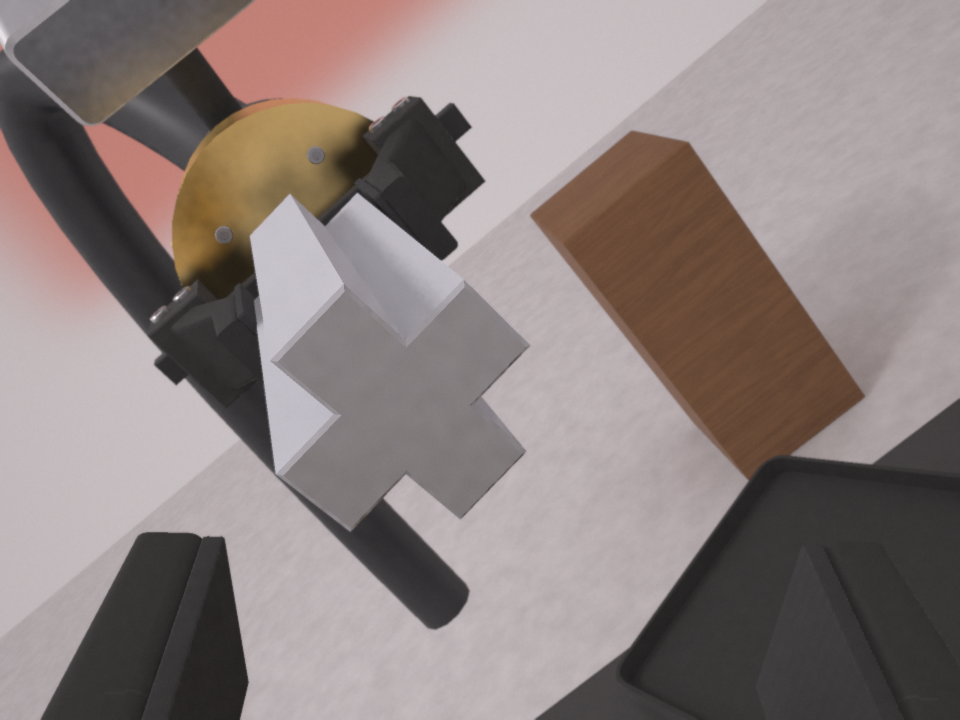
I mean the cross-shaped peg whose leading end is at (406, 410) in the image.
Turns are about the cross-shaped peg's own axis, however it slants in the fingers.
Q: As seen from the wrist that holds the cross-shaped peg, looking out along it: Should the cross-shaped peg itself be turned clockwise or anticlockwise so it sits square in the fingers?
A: anticlockwise
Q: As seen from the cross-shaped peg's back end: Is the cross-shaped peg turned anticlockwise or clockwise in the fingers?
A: clockwise
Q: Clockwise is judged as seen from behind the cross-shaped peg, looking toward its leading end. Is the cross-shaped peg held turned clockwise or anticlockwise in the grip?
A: clockwise
